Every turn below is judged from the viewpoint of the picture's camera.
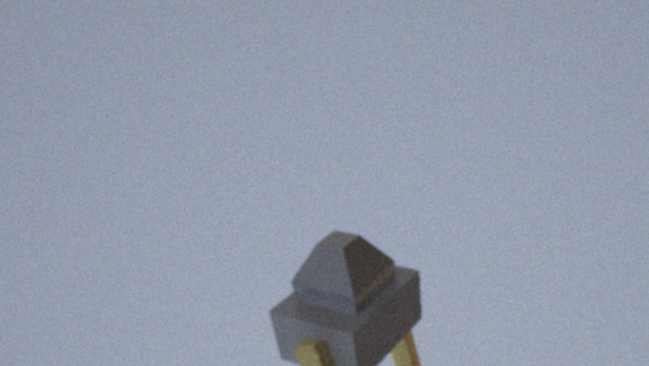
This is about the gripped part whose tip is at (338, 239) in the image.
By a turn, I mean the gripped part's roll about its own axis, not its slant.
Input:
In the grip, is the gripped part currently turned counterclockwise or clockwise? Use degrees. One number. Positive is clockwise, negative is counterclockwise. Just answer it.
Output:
+6
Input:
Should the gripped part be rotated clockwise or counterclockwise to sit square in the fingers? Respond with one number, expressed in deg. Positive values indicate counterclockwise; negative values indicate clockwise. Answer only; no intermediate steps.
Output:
+6
